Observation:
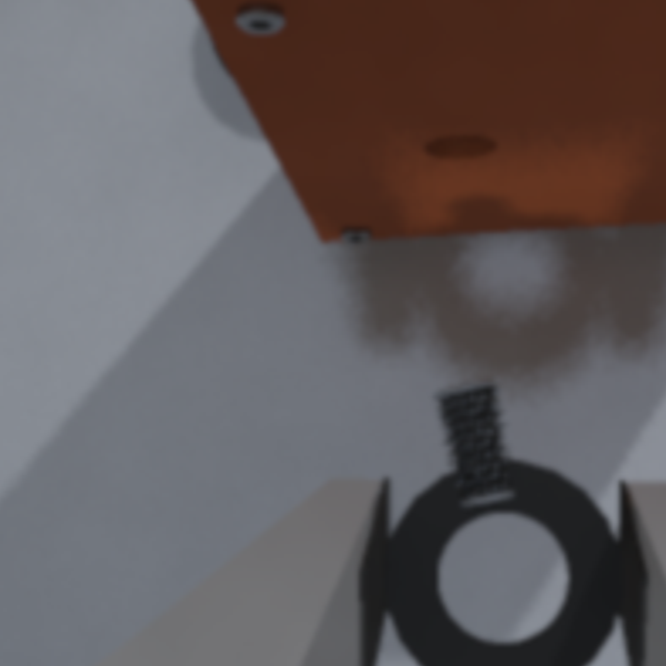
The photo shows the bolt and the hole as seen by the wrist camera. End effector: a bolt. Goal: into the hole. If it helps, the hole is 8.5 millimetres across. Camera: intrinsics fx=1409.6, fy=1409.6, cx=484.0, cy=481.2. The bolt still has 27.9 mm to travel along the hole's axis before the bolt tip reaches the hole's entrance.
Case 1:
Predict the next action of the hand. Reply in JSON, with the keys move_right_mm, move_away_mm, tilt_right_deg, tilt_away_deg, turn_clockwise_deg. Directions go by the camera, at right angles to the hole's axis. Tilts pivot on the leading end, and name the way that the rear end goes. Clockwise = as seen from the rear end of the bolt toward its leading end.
{"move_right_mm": 0.8, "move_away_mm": 0.9, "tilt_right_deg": -8, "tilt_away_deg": -4, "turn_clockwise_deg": 0}
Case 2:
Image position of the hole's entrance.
[460, 147]
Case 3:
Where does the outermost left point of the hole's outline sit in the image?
[423, 149]
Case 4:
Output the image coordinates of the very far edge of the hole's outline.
[461, 159]
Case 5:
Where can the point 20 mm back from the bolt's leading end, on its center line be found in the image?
[499, 561]
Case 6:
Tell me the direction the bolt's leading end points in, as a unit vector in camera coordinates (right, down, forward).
[-0.19, -0.98, 0.02]
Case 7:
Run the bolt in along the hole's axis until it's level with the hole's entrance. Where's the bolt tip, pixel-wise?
[453, 145]
